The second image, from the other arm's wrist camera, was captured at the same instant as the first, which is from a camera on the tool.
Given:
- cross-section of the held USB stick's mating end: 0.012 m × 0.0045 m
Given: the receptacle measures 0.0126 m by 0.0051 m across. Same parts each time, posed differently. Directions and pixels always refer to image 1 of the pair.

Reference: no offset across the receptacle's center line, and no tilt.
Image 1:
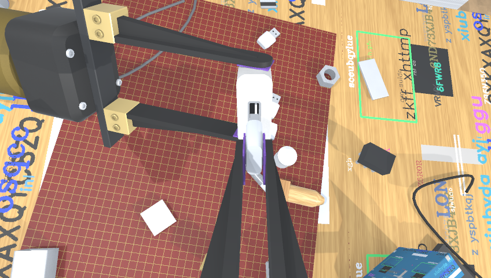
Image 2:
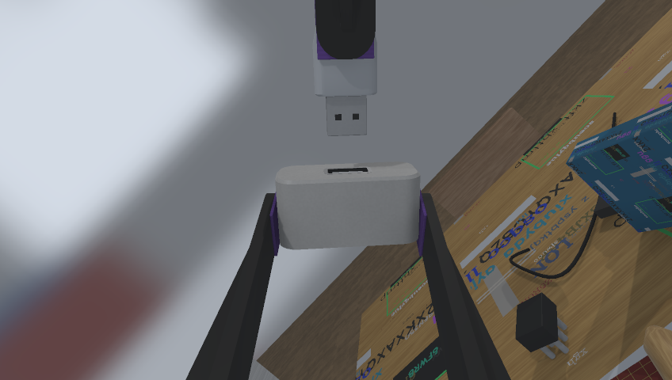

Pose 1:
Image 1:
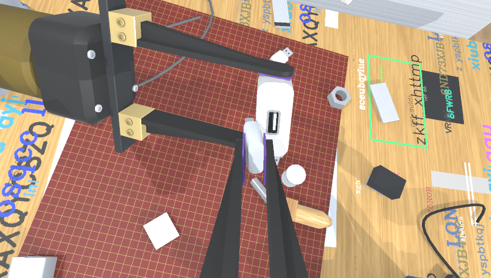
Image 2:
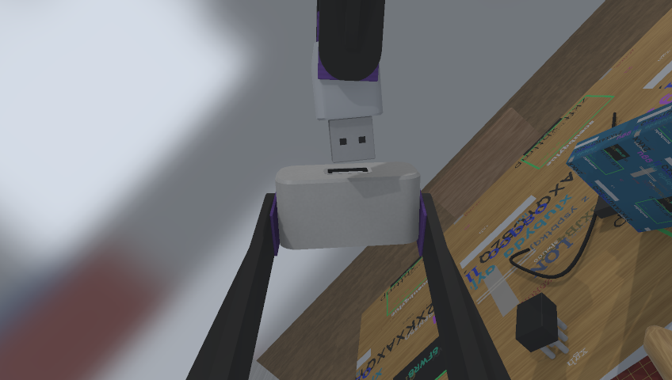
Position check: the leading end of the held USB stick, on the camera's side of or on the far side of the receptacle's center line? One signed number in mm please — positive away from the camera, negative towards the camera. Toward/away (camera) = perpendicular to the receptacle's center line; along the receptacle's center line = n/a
0.5
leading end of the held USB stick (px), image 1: (249,128)

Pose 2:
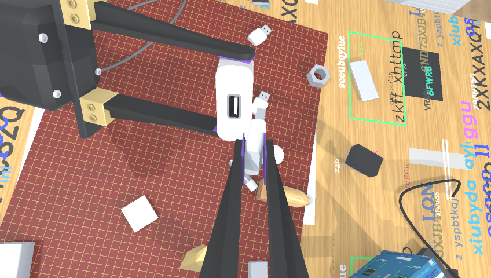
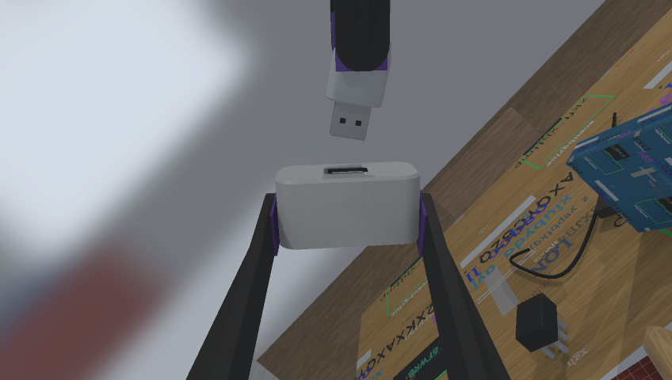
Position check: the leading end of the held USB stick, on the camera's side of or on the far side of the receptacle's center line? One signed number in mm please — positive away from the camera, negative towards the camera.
1.0
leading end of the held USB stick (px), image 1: (260,117)

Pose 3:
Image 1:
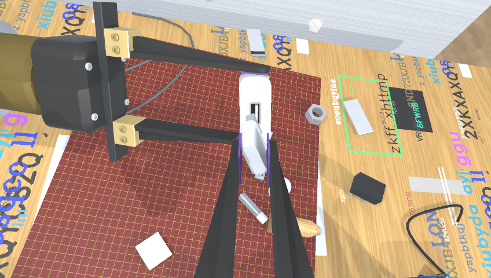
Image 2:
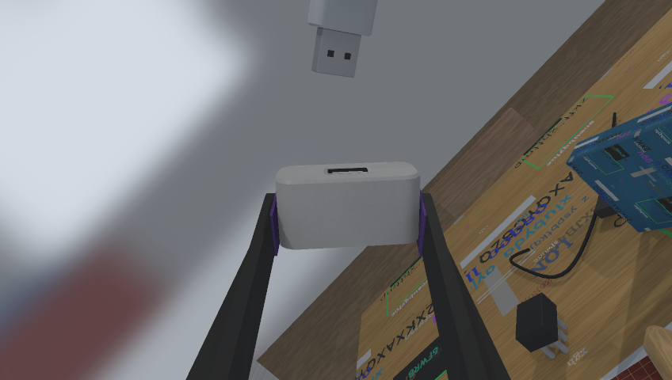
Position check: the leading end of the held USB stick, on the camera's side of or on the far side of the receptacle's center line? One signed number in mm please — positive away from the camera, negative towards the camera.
-4.1
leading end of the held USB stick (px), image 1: (254,123)

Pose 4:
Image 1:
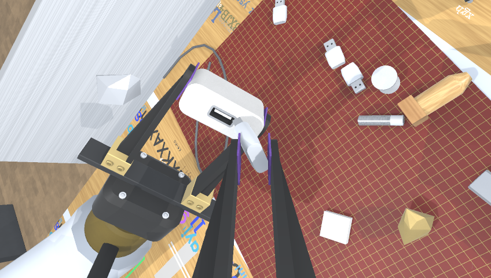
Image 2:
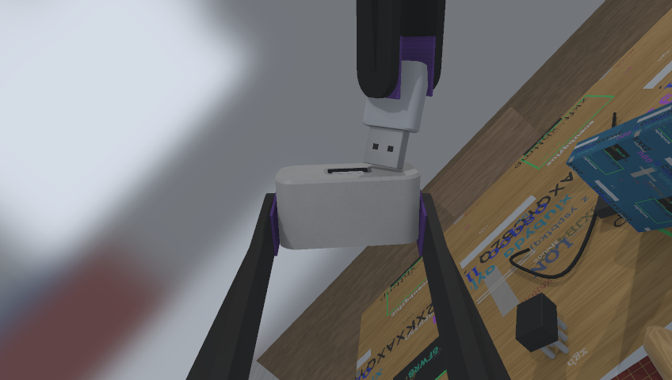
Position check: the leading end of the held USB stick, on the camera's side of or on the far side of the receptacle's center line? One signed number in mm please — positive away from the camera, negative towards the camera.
4.4
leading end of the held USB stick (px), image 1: (240,127)

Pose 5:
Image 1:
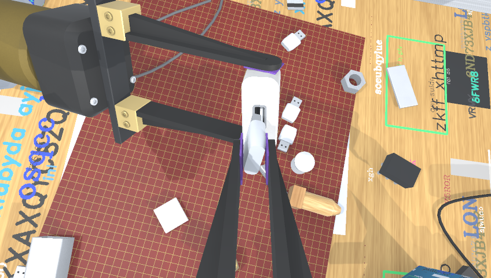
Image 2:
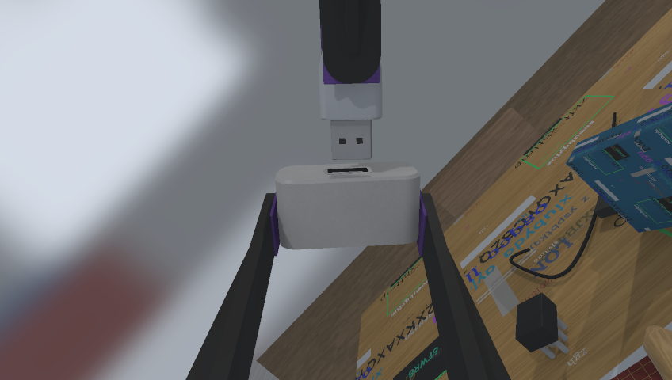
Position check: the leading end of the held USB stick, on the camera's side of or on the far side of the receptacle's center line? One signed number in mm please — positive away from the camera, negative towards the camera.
1.8
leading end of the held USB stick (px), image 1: (254,123)
